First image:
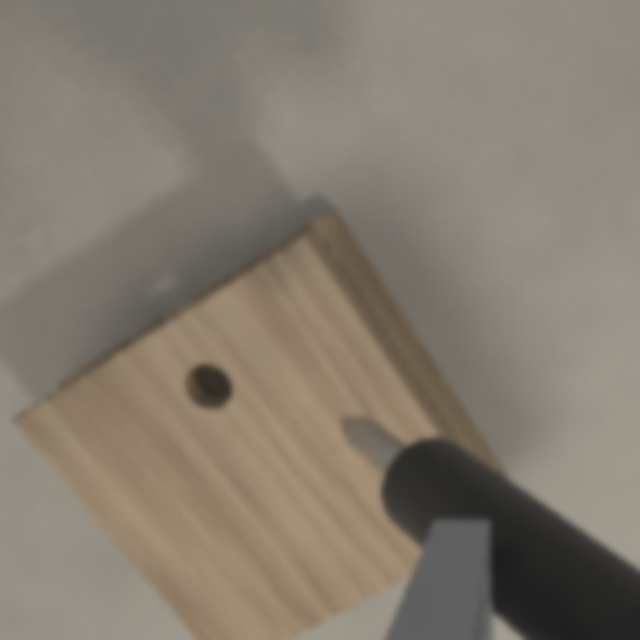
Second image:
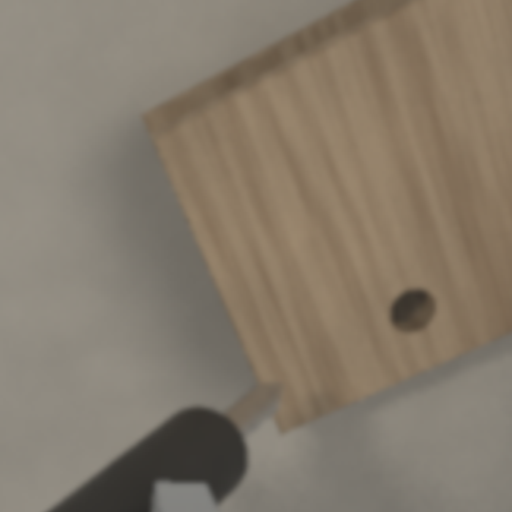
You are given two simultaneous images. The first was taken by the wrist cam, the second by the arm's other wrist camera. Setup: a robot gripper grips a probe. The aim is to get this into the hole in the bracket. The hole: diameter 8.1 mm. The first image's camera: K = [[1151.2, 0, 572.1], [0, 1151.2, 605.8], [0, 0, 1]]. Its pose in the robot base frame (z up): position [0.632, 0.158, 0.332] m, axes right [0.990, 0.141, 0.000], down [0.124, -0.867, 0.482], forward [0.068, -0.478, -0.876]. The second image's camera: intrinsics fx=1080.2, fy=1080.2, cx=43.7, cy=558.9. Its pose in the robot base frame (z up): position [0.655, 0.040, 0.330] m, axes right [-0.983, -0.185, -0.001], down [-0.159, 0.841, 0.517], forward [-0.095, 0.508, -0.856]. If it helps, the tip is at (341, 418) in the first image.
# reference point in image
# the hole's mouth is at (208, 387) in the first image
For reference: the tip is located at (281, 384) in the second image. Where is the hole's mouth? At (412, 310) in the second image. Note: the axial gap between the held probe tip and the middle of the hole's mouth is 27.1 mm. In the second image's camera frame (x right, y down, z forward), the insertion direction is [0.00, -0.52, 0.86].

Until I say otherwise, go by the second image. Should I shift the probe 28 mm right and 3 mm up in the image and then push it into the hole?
No. Tilt the probe's rear end 31° right, pivoting on its tip. Then make that move, and guide it straight in.
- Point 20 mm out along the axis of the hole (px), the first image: (172, 428)
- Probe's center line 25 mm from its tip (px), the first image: (411, 472)
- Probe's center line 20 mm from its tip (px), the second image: (232, 426)
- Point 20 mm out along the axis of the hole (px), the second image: (448, 350)
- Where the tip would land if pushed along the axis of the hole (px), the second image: (253, 326)
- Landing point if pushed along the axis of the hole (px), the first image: (370, 363)
